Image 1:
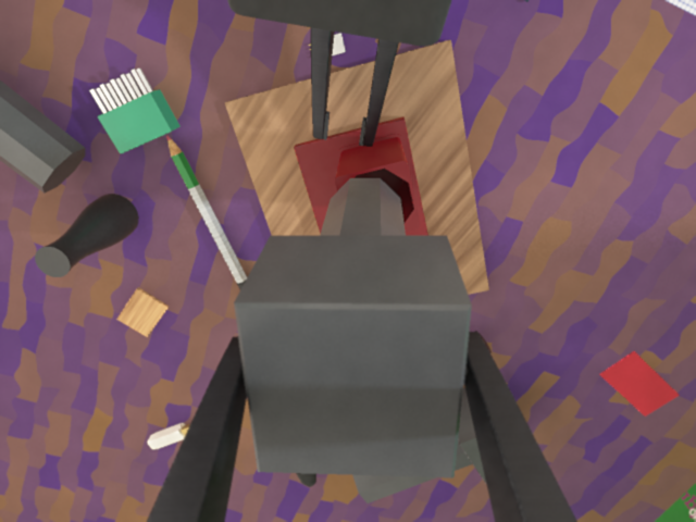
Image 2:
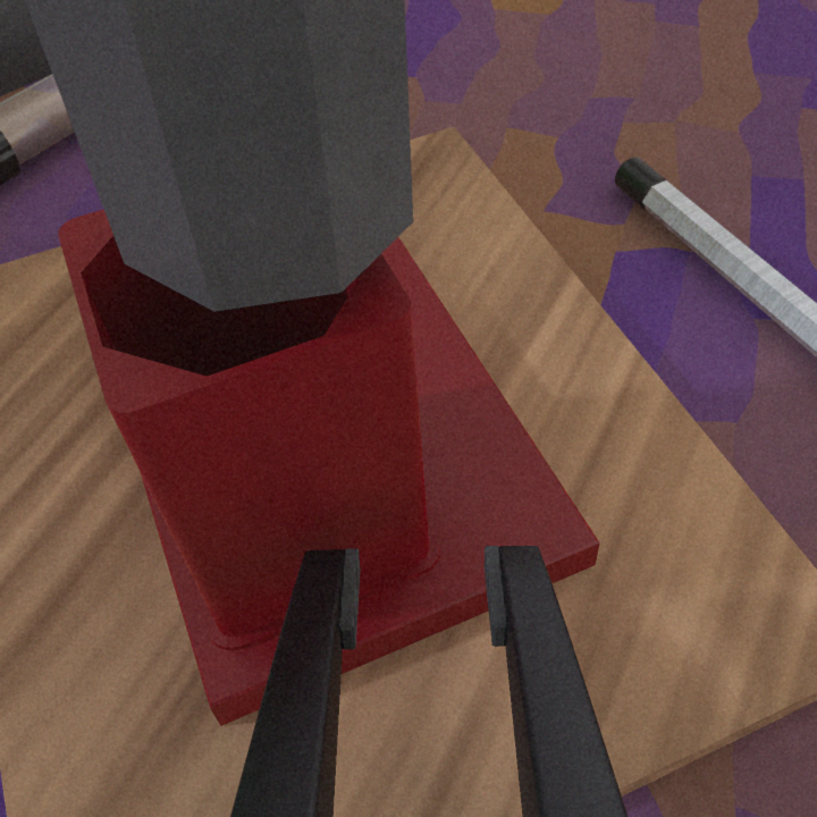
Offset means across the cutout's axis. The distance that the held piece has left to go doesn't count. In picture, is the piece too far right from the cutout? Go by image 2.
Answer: Yes

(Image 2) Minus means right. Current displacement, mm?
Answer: -7.4 mm

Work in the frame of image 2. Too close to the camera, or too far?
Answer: Too far.

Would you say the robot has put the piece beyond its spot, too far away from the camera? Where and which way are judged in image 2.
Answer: Yes

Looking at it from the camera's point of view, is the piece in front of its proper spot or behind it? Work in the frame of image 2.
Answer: behind
